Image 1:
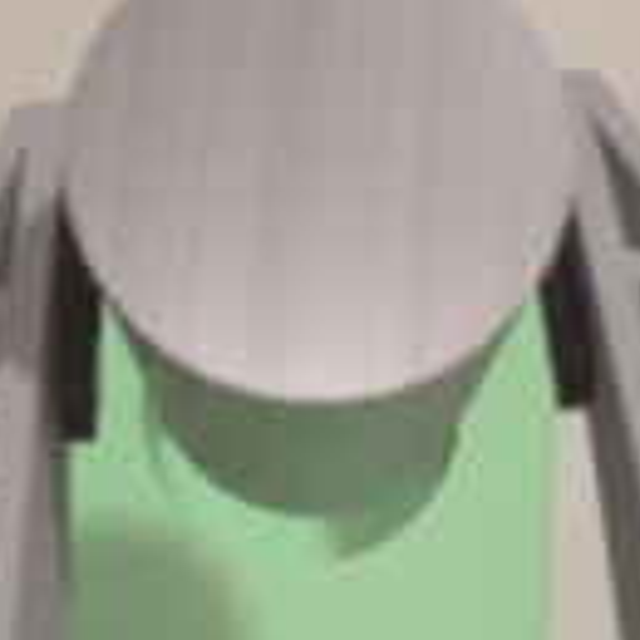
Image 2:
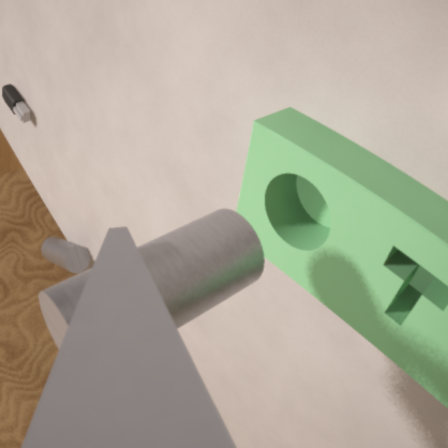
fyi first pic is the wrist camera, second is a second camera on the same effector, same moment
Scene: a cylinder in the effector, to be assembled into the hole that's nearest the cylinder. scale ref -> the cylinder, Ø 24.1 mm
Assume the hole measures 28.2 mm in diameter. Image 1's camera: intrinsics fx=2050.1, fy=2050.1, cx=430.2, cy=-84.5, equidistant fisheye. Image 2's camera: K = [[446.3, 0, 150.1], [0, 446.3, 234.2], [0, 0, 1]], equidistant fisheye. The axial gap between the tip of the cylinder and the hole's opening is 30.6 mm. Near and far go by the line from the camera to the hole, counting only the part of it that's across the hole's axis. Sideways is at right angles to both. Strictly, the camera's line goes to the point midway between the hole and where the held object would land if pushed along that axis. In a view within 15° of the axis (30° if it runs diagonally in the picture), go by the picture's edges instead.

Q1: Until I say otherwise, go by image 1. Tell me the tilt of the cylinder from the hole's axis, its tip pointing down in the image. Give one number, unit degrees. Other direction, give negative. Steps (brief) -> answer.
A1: Tip at (310, 355)
50 mm back along its center line: (317, 183)
If it were straight, that would be at (296, 223)
The difference has a component of 39.9 px up in the image
At about 19.56 px/mm, that's 39.9 / 19.56 = 2.0 mm
Its tail end leans asin(2.0 / 50) = 2° that way, so its tip points down in the image
Final answer: 2
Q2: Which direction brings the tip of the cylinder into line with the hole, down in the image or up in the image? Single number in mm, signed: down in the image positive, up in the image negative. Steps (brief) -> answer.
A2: Tip at (310, 355), hole at (299, 407)
Gap along the axis ≈ 30.6 mm
Pushed straight in, it lands at (316, 400)
Its miss has a component of 6.6 px up in the image
Scale that way ≈ 11.2 px/mm
Offset = 6.6 / 11.2 = 0.6 mm
Final answer: 0.6
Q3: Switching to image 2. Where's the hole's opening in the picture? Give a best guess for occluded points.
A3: (296, 212)
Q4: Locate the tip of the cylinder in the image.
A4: (234, 246)
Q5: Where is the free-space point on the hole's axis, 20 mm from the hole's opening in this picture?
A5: (258, 236)
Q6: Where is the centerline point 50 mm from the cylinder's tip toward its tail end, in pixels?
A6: (86, 324)
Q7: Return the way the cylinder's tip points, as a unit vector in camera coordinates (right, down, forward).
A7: [0.81, -0.37, 0.46]
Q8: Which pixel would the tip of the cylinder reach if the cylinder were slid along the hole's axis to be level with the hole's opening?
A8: (295, 208)
